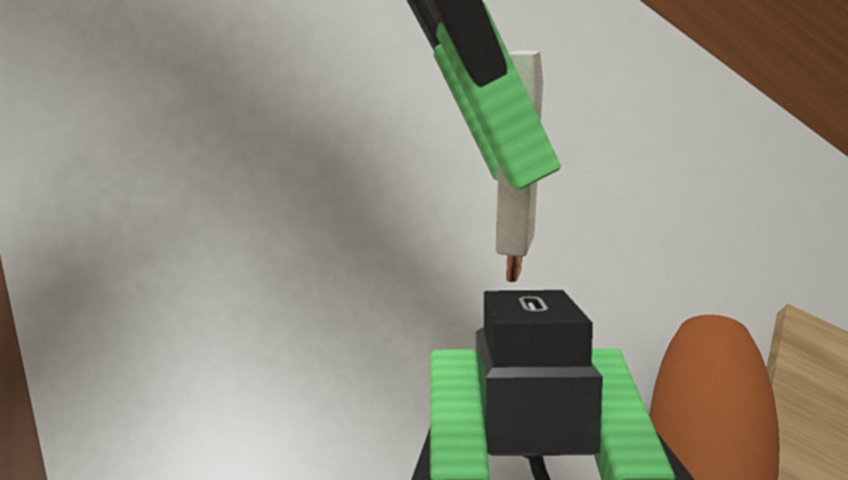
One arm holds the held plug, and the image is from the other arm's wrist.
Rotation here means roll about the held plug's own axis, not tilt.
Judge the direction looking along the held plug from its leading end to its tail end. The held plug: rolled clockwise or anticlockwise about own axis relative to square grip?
Anticlockwise
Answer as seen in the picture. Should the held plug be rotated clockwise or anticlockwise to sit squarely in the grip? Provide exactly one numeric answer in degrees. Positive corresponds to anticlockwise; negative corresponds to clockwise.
+18
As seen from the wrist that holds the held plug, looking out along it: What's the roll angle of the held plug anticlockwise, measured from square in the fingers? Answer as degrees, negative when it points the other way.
-18
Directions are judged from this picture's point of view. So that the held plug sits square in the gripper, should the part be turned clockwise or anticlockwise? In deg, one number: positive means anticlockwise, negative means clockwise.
+18
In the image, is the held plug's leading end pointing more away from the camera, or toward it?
Away
